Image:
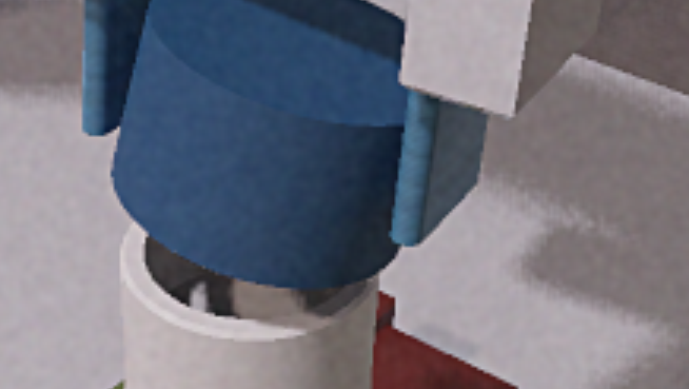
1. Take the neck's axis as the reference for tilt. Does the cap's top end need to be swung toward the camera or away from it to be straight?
The top end needs to be swung toward the camera.
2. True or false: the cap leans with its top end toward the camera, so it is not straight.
False
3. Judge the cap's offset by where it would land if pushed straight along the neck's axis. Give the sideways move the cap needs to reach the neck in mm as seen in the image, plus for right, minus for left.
-0.9 mm
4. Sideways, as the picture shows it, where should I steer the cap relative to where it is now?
Further left
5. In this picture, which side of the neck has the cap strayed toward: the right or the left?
It has strayed toward the right.
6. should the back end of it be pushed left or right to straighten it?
left
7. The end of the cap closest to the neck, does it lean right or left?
It leans left.
